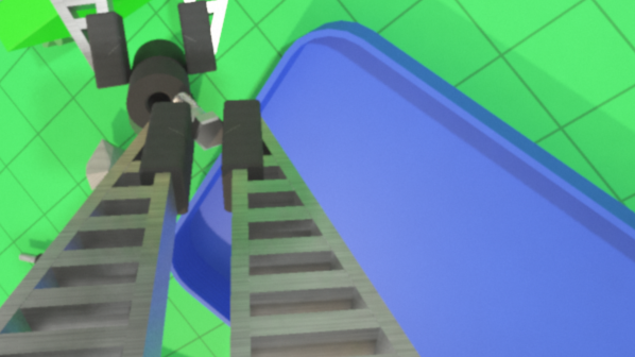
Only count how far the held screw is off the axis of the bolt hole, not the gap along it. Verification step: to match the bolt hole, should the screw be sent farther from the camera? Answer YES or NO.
YES
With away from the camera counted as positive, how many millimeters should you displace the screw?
0.8 mm
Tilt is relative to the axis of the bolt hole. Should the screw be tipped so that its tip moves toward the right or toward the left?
Its tip should move toward the right.
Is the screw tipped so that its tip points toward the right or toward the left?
Its tip points toward the left.
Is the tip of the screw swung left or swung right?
It's swung left.
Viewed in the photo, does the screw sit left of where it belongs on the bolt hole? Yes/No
No
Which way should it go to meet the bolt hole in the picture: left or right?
Left
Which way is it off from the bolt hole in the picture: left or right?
Right
